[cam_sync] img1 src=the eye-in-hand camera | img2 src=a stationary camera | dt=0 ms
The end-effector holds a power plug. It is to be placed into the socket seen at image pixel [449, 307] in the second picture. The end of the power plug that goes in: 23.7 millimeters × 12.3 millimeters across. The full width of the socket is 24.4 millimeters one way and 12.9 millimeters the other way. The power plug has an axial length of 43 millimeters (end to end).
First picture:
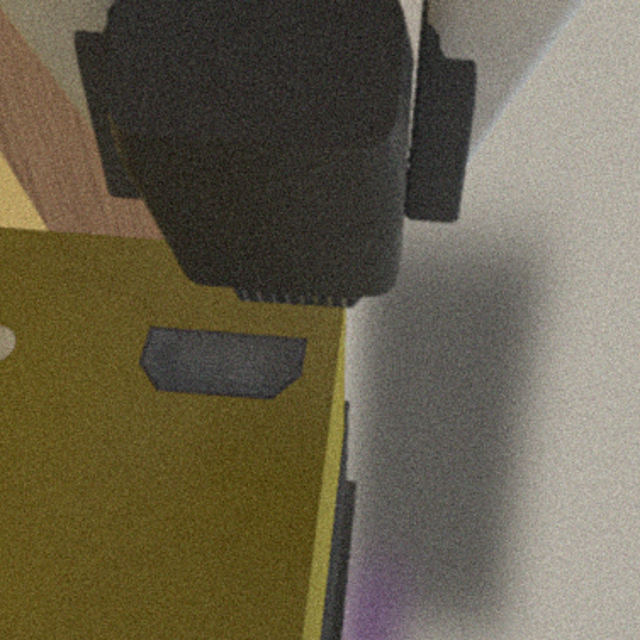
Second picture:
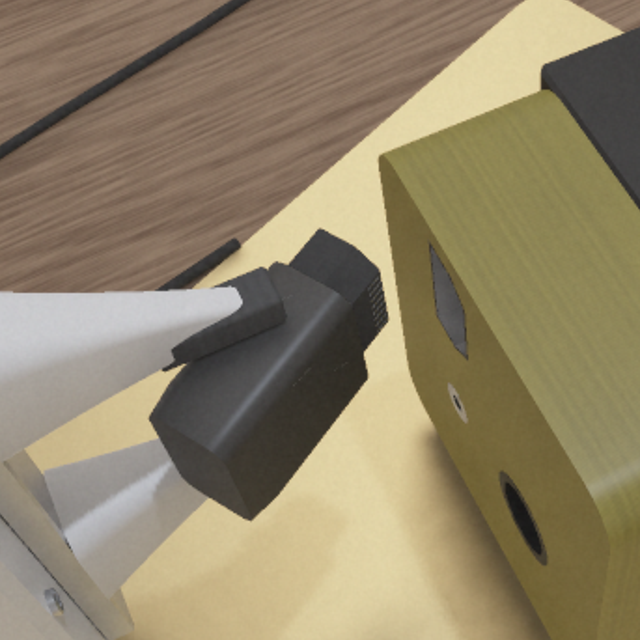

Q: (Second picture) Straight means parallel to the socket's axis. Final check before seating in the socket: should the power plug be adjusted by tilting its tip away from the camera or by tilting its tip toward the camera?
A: It should be adjusted by tilting its tip 16.4° toward the camera.
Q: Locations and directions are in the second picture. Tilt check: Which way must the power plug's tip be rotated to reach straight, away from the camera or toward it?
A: The tip must be rotated 16.4° toward the camera.
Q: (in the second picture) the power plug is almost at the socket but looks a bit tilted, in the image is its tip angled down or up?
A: its tip is angled up.
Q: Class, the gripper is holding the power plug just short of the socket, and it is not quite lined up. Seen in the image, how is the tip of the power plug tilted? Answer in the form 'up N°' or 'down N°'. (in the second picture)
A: up 26.0°
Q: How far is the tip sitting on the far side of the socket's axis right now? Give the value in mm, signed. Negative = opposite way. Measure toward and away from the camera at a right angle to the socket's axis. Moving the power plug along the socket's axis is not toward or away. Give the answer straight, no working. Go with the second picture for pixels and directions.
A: -7.4
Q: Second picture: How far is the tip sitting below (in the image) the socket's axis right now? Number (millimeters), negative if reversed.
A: -11.3
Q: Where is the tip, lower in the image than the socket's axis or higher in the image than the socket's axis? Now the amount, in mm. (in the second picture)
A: Higher, 11.3 mm
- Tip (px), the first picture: (299, 263)
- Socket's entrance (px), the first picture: (221, 363)
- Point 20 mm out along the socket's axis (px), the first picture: (205, 250)
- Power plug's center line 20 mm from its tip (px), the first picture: (283, 191)
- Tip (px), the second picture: (357, 279)
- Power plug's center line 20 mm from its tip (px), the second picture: (289, 363)
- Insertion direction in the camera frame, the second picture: [0.88, -0.39, 0.27]
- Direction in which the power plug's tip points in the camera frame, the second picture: [0.52, -0.72, 0.46]
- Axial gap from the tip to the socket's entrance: 14.8 mm
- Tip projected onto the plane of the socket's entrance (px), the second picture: (432, 248)
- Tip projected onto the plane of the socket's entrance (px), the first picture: (302, 344)
